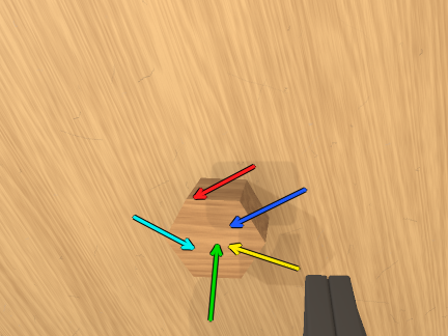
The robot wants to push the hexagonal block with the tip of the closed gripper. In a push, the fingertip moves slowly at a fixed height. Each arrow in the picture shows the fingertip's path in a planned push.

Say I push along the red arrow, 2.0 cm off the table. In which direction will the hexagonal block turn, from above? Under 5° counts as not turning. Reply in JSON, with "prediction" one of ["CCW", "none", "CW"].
{"prediction": "CCW"}

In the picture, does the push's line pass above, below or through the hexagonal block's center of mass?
Above it

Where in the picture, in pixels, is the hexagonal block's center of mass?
[220, 227]

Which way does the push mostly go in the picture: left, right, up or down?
left

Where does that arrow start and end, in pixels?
From [253, 166] to [195, 197]
